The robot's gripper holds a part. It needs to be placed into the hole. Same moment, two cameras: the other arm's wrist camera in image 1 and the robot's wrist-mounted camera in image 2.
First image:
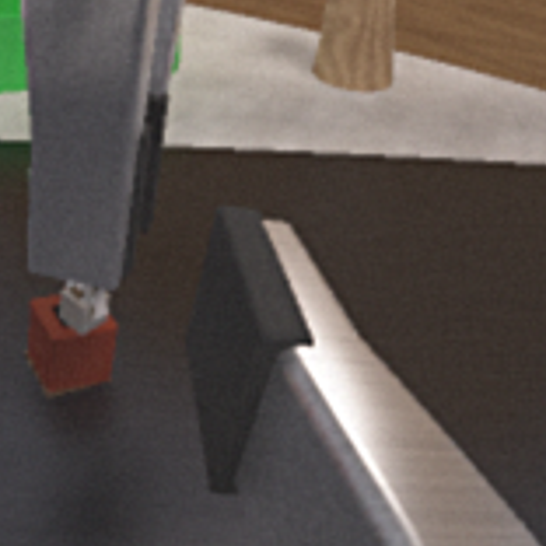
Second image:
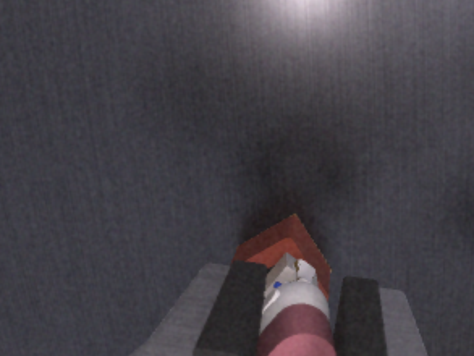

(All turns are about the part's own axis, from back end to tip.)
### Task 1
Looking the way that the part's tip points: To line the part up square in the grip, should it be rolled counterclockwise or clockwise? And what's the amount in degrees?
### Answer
Counterclockwise, 31°

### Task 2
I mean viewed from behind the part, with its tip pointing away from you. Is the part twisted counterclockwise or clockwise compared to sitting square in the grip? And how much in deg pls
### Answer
Clockwise, 31°

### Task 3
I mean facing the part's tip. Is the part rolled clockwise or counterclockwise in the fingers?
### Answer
Counterclockwise

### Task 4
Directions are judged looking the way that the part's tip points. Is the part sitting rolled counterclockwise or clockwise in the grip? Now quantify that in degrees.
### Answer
Clockwise, 31°
